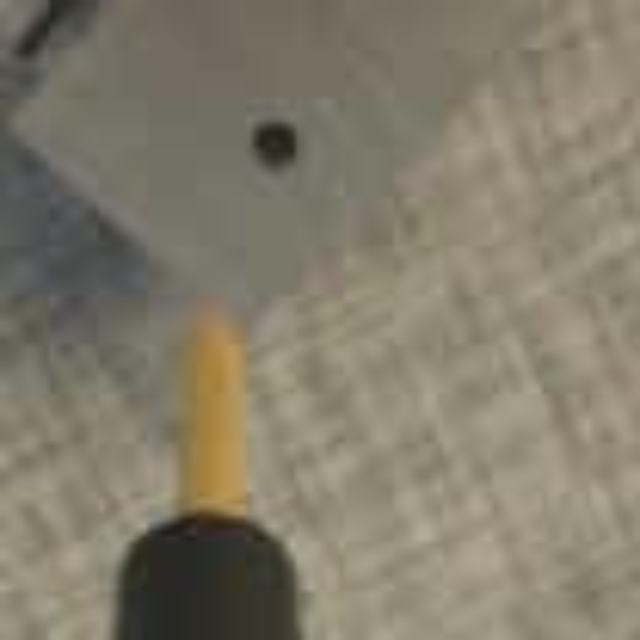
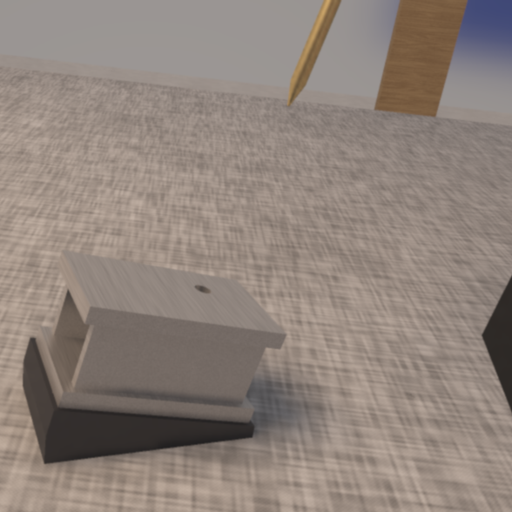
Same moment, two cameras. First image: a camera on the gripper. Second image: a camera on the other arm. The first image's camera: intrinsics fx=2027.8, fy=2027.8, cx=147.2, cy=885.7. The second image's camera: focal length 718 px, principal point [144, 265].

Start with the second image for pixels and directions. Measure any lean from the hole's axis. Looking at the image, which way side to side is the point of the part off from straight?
Left

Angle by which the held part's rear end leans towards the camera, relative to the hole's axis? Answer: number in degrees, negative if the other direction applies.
-7.6

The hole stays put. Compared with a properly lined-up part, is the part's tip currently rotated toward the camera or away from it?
The tip is rotated 7.6° toward the camera.

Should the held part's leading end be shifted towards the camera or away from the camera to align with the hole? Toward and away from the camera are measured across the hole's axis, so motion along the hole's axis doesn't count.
Away

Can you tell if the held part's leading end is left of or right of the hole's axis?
Right

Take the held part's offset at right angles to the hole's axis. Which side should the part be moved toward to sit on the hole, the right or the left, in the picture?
left

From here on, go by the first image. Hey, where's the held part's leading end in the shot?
[213, 310]

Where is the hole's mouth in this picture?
[274, 146]

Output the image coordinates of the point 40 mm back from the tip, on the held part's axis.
[207, 597]

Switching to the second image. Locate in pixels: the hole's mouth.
[202, 289]

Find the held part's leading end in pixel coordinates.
[288, 105]

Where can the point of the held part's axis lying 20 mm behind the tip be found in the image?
[319, 32]

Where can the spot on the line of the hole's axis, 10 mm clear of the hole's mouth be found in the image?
[214, 259]

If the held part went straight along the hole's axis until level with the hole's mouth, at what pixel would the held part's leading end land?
[213, 300]

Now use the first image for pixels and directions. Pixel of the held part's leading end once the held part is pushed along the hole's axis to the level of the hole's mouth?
[222, 106]
